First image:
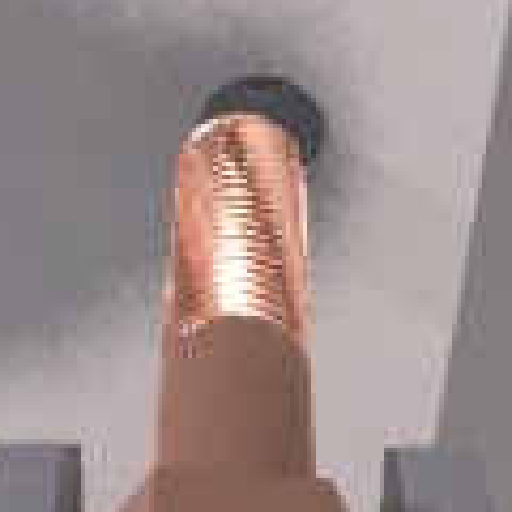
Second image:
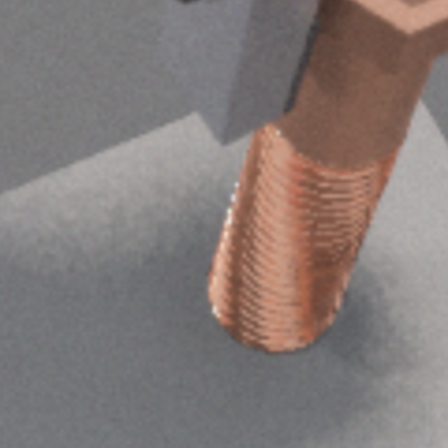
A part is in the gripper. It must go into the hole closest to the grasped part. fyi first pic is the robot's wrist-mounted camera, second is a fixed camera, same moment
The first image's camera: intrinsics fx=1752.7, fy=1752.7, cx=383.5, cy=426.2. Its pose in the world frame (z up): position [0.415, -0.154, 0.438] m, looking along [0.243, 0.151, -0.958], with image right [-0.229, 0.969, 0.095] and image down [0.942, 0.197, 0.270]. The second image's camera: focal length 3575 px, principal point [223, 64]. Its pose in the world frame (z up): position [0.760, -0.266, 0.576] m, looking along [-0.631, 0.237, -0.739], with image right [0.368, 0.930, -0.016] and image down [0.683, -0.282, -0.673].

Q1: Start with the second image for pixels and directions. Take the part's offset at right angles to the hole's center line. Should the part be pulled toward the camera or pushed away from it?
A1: pushed

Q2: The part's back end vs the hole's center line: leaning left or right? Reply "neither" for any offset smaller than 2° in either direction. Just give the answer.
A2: neither

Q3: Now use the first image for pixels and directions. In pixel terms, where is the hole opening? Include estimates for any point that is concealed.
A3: [262, 137]

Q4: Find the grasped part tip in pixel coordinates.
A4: [240, 169]

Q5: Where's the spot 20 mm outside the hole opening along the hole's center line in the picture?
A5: [263, 190]

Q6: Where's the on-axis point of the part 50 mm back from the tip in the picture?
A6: [237, 325]

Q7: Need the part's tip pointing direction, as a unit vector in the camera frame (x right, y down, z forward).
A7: [-0.06, -0.54, 0.84]

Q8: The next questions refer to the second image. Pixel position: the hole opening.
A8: [276, 290]

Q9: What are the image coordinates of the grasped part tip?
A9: [272, 293]

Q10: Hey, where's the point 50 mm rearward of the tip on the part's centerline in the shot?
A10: [323, 149]

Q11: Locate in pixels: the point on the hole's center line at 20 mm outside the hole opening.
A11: [295, 236]

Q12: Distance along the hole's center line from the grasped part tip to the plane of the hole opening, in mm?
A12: 7.3 mm

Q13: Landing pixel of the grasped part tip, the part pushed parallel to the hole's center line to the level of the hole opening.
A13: [265, 312]

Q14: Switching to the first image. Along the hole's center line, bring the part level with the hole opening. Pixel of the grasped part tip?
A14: [241, 150]

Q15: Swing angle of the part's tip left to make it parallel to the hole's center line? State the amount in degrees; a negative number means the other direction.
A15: 0
